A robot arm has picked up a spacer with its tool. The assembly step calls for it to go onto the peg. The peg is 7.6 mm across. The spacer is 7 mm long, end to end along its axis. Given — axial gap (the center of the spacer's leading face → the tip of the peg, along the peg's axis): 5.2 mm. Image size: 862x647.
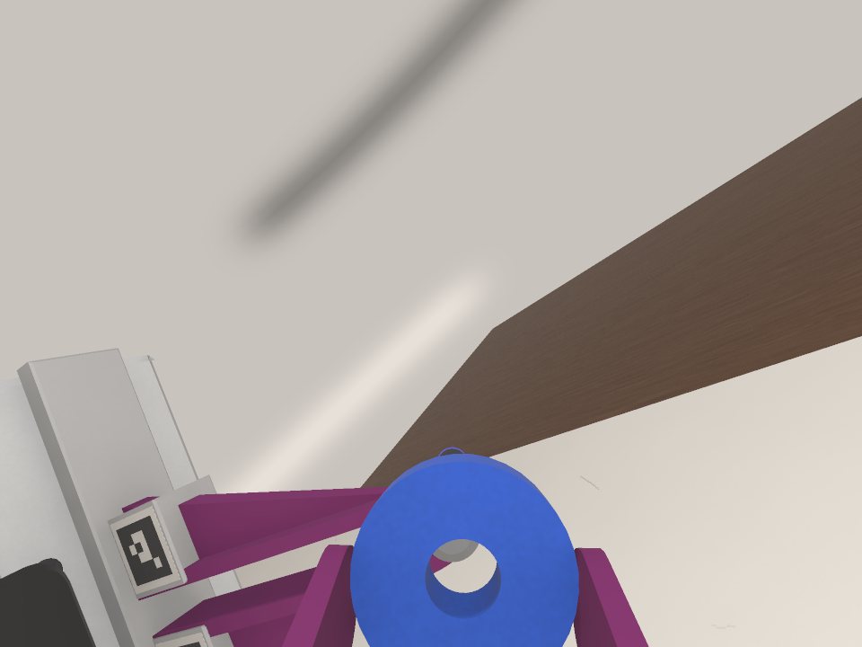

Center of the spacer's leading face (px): (463, 557)
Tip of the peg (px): (451, 533)
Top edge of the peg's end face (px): (451, 513)
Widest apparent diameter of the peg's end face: 41 px
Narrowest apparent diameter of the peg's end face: 39 px
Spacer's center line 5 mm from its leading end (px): (462, 572)
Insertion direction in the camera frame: [0.04, 0.16, 0.99]
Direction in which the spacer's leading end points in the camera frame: [0.06, 0.11, 0.99]
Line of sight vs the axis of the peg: 12 deg
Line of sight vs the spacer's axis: 17 deg
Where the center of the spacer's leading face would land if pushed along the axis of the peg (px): (462, 546)
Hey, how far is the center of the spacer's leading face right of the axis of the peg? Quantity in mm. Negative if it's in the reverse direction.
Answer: 1.3
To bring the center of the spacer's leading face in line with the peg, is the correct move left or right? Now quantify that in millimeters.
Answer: Left, 1.3 mm
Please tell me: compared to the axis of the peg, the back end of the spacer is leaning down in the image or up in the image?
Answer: Down
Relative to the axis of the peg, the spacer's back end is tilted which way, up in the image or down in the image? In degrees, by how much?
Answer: Down, 3 deg
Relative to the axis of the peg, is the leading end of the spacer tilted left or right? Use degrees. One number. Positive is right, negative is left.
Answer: 1
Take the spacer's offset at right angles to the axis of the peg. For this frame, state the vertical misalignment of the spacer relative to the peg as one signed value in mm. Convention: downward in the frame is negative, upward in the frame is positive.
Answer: -1.5 mm
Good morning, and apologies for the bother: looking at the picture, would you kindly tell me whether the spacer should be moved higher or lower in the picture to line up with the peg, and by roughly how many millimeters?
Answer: Higher, by 1.5 mm
